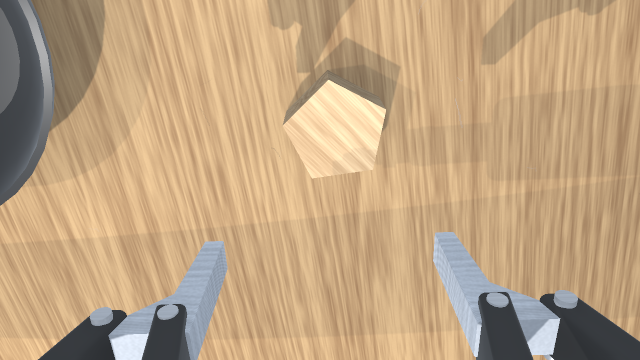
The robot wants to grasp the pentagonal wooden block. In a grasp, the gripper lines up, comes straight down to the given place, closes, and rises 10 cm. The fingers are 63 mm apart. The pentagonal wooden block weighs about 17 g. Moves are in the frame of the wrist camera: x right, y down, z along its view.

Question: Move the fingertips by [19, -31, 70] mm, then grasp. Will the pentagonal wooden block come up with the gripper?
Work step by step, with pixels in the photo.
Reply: Open fingertips: [299, 162] and [437, 156]
Their height above the table: 6 mm
Way in: clear.
The fingers overlap it by 17 mm from their tips.
They meet a corner or a slope.
That's too steep for friction to hold.
Answer: No
